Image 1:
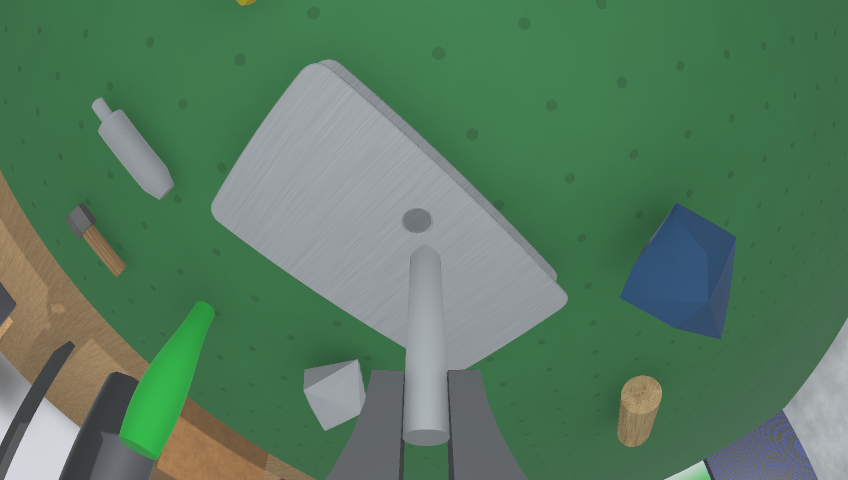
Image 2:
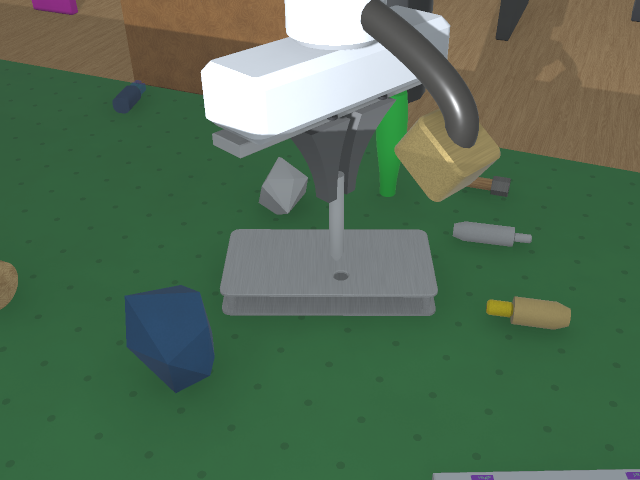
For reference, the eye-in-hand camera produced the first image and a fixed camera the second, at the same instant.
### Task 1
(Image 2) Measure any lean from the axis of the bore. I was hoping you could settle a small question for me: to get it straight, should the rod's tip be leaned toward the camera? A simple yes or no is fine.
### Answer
No
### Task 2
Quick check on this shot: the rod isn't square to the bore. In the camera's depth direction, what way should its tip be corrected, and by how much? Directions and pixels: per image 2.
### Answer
Away from the camera, 3°
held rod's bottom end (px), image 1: [425, 248]
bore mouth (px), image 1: [417, 222]
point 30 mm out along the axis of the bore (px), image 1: [418, 289]
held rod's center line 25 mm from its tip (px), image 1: [425, 317]
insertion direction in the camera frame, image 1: [-0.03, -0.55, 0.84]
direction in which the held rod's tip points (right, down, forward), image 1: [0.00, -0.58, 0.81]
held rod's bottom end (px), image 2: [336, 259]
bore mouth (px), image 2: [340, 275]
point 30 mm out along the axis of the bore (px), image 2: [341, 231]
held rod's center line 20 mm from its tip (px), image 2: [336, 228]
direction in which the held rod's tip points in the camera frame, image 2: [0.01, 0.83, 0.55]
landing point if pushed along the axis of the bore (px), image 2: [336, 275]
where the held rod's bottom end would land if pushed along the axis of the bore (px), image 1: [424, 226]
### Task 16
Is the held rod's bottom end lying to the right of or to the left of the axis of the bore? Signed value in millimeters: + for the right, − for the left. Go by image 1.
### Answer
+2.0
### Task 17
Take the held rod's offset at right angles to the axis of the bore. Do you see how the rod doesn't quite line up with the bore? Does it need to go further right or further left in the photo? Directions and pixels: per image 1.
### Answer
It needs to go further left.
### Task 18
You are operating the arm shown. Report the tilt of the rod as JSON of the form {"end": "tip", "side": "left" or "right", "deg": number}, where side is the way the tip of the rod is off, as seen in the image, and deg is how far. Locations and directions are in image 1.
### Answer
{"end": "tip", "side": "right", "deg": 2}
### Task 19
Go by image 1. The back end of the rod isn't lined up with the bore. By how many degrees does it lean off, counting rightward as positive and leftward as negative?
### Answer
-2°
